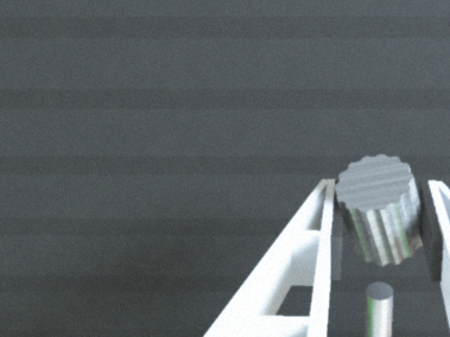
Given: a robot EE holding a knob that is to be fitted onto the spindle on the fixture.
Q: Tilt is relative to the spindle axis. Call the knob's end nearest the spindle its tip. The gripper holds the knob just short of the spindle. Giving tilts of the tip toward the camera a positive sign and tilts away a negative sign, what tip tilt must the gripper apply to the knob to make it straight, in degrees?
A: +15°

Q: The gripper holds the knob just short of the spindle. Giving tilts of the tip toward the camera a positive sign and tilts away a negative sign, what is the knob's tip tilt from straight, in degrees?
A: -15°

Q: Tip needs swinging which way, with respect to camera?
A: Toward the camera.

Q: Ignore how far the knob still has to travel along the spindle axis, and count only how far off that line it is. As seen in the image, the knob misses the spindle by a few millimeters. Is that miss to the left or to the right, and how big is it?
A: To the right, 1.8 mm

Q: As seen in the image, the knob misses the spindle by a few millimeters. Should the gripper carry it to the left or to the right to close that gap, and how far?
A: To the left, 1.8 mm

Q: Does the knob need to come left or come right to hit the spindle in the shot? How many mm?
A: Left, 1.8 mm

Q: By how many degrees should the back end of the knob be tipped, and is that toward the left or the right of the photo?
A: 13°, toward the right.
